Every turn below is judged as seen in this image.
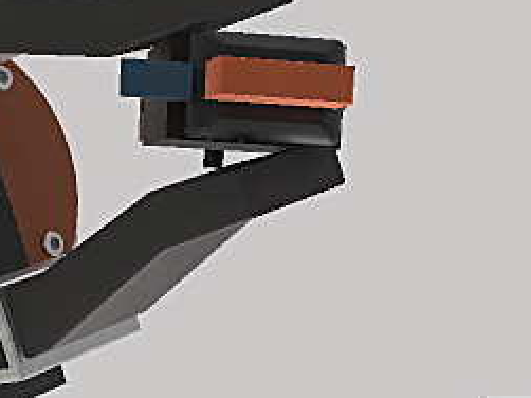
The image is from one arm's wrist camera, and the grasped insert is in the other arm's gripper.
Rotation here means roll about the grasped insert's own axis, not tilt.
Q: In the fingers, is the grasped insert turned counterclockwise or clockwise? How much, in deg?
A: 20 deg clockwise
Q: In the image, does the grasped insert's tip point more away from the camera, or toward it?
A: Toward
